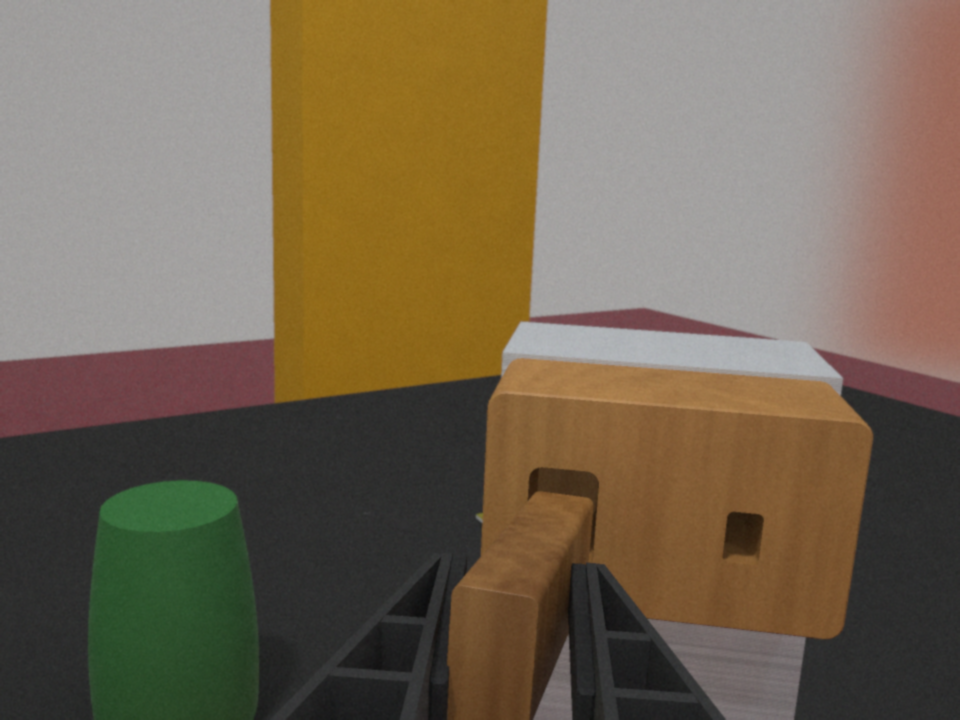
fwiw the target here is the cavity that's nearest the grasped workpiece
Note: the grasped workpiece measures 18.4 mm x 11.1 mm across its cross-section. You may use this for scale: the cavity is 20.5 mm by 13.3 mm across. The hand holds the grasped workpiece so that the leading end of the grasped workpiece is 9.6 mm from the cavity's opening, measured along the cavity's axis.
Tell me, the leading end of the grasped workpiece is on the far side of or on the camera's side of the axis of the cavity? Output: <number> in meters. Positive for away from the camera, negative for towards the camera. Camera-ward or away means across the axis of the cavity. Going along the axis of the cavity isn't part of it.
0.000

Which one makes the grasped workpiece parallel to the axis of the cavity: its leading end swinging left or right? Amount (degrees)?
left, 7 degrees

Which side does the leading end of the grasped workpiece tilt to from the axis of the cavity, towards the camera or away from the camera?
away

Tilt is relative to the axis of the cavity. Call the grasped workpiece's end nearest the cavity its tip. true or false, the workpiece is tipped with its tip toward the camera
false

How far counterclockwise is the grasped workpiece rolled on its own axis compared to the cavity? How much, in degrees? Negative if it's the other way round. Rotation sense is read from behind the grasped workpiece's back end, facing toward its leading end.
0

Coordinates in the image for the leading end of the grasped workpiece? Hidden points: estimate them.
(559, 543)

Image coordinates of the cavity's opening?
(561, 519)

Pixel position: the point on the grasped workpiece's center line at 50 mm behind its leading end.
(491, 658)

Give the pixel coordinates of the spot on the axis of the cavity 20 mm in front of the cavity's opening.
(553, 566)

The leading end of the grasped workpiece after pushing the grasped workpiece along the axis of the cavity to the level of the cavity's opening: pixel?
(562, 522)
